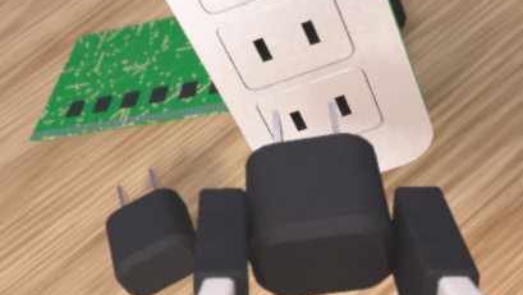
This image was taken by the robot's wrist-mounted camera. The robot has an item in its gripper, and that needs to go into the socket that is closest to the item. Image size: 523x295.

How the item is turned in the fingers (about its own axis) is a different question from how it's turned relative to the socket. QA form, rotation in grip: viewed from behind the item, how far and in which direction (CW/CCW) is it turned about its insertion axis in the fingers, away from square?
10.7° CCW

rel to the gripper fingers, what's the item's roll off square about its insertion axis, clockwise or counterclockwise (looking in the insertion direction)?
counterclockwise

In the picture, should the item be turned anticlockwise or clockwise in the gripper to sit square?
clockwise

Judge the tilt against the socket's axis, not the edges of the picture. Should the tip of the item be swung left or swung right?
It should be swung left.

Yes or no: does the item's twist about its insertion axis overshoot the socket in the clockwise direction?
Yes

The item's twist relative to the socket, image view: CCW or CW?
CW

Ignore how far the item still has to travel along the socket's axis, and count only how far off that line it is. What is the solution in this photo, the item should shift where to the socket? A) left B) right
A

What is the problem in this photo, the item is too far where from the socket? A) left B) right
B

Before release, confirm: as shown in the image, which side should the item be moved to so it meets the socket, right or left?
Left

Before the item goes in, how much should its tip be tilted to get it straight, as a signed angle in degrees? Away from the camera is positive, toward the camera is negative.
-3.2°

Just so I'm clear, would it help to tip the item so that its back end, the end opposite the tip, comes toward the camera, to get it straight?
No

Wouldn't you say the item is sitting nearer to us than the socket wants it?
No

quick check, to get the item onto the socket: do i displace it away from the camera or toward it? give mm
toward the camera, 4.8 mm
